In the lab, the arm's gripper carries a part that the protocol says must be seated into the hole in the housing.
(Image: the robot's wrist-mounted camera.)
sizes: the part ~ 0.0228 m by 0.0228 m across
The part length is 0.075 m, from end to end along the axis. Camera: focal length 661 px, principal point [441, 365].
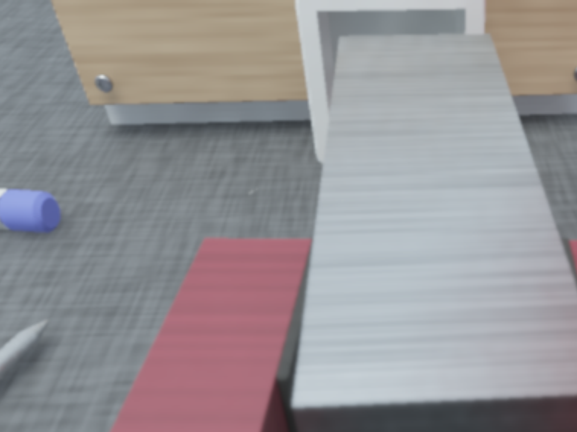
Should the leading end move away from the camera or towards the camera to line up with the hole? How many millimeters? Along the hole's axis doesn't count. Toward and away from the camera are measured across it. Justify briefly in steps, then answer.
Leading end at [416, 109], hole at [394, 85]
Gap along the axis ≈ 9.5 mm
Pushed straight in, it lands at [414, 85]
Its miss has a component of 1.4 px away from the camera
Scale that way ≈ 5.8 px/mm
Offset = 1.4 / 5.8 = 0.2 mm
Answer: Towards, 0.2 mm
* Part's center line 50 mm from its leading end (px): [434, 302]
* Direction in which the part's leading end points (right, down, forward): [-0.07, -0.70, 0.71]
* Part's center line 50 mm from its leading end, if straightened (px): [434, 304]
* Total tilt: 0°
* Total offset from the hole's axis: 3.4 mm
